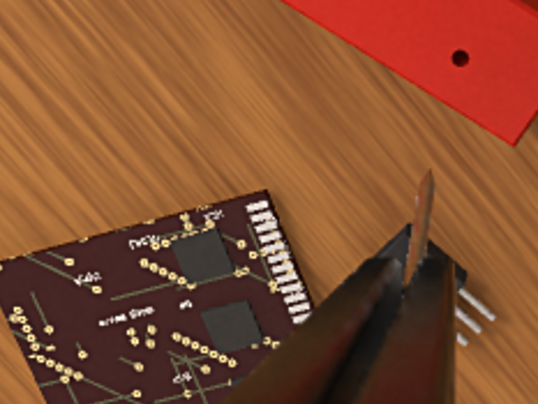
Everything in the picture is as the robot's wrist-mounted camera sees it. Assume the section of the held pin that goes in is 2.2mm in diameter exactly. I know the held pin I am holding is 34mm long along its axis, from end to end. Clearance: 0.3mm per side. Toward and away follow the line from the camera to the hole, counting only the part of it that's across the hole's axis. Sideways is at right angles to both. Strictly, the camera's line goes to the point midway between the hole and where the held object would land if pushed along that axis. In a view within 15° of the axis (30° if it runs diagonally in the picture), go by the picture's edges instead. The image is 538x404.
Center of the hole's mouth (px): (460, 58)
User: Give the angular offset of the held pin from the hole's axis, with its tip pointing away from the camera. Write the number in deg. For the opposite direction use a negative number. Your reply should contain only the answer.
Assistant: -16
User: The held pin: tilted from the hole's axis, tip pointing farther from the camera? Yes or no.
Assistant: No
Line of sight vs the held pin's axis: 41°
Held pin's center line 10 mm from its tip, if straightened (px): (418, 201)
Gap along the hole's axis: 35.4 mm
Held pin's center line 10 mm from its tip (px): (422, 221)
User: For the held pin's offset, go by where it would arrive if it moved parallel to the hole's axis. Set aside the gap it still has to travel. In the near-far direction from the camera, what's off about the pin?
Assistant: It's too far from the camera.
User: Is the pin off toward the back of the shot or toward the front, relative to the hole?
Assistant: Toward the back
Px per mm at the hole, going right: 6.5
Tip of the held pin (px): (429, 169)
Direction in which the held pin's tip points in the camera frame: [0.00, -0.59, 0.81]
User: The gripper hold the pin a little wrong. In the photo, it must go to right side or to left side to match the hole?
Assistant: Left side
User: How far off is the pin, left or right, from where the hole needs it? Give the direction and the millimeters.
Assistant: 1.3 mm right
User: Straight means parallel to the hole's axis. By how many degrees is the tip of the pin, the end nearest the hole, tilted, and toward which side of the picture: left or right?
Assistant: 7° to the left
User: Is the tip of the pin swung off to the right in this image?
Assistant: No.
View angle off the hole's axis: 21°
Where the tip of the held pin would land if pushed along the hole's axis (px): (462, 77)
